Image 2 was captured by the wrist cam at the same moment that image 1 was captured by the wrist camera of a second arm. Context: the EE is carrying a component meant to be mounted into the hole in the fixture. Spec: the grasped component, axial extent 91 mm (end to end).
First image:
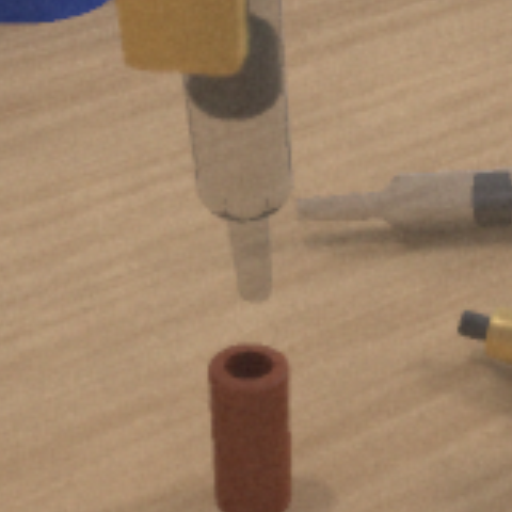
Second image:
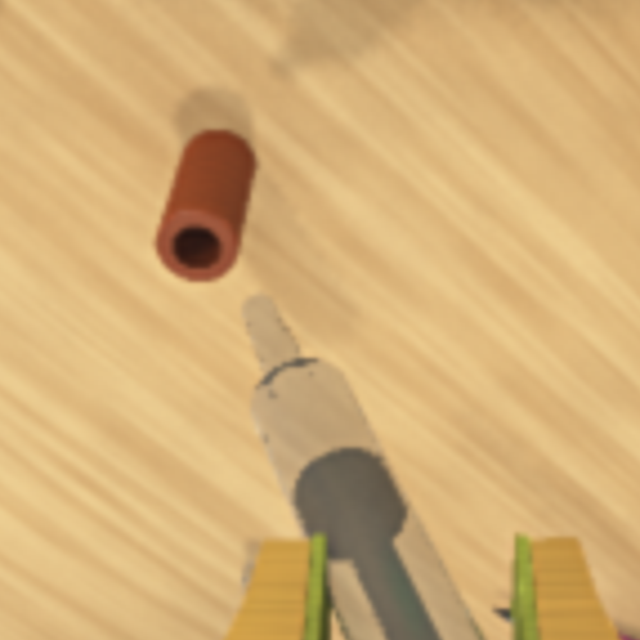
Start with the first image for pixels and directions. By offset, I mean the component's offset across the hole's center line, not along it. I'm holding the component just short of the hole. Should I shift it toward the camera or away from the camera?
I should shift it away from the camera.
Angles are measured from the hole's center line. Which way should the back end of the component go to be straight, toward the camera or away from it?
Away from the camera, by 19°.
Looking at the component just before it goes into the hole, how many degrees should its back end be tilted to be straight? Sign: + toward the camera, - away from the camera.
-19°
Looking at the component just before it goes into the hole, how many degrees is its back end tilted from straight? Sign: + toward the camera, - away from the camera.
+19°
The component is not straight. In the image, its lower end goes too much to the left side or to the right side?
right
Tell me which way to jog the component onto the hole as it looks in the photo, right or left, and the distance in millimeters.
Left, 1 millimeter
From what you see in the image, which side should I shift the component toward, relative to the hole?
The left
